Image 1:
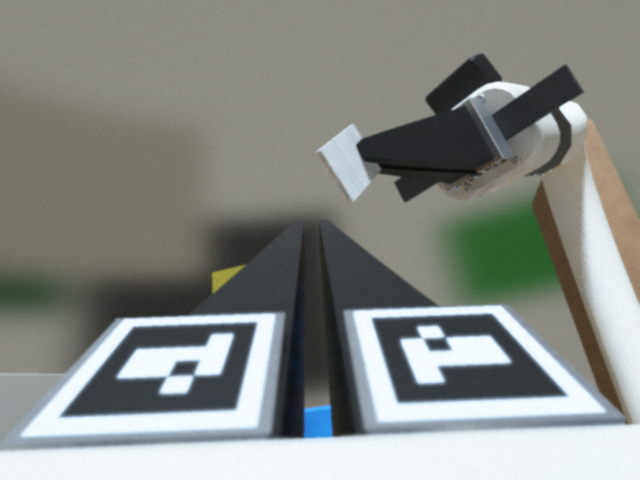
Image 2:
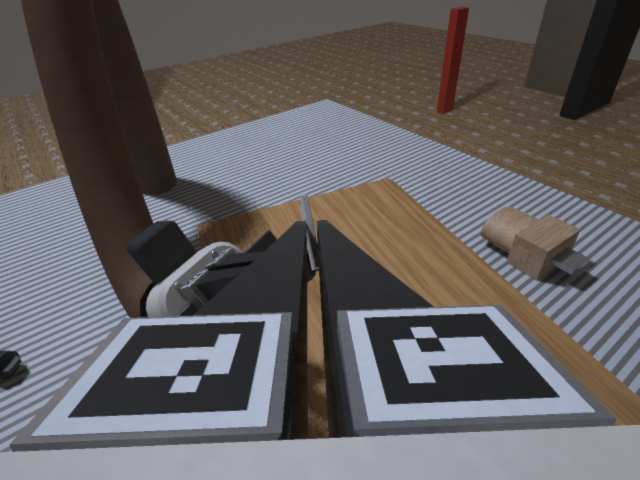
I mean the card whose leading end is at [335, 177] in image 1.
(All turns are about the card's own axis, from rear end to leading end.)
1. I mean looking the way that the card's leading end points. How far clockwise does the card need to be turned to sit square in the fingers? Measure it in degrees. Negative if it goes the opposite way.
+9
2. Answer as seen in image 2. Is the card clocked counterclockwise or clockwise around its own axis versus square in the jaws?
Counterclockwise
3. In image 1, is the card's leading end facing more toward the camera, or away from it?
Toward
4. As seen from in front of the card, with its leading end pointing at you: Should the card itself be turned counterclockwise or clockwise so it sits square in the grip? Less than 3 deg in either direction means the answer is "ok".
Counterclockwise
